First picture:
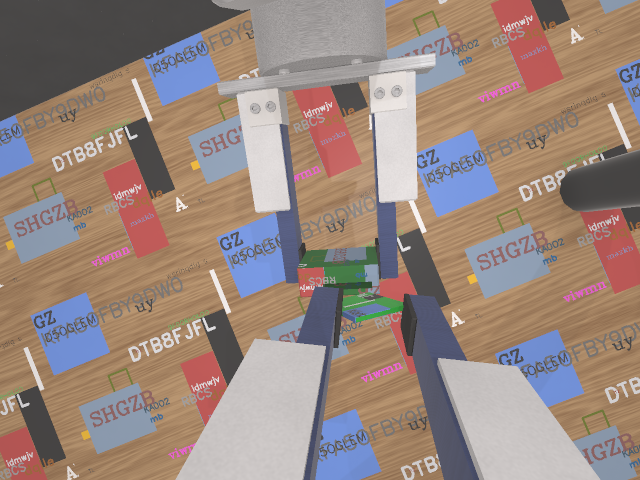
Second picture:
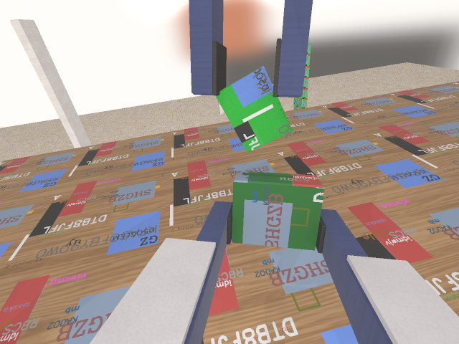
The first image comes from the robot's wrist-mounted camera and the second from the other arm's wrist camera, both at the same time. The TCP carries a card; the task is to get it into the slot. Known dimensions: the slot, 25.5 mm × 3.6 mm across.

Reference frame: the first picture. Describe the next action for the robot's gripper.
Tilt the card's rear end 26 degrees left and 17 degrees away from the camera, pivoting on its leading end. Then slide it straight in.
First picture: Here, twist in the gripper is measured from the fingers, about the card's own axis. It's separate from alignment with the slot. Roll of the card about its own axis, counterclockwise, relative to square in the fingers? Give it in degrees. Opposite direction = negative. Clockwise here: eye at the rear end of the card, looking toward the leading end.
13
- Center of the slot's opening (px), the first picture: (347, 286)
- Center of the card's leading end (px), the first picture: (346, 299)
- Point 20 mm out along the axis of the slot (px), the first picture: (345, 302)
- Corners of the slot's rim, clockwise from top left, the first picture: (322, 283), (371, 281), (372, 288), (323, 290)
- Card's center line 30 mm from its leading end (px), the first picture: (380, 312)
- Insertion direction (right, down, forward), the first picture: [0.11, -0.26, 0.96]
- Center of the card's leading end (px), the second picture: (269, 141)
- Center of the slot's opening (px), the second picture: (267, 175)
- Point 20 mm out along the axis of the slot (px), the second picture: (270, 136)
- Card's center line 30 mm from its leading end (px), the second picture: (240, 84)
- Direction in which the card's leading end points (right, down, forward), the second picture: [0.49, 0.78, 0.40]
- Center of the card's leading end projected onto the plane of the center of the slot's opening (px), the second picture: (267, 175)
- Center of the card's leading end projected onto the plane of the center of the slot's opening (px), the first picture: (348, 285)
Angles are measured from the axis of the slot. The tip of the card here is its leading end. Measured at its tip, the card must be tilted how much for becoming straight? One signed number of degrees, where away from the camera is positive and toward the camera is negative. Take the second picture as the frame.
-14°
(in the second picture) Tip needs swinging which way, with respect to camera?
Toward the camera.
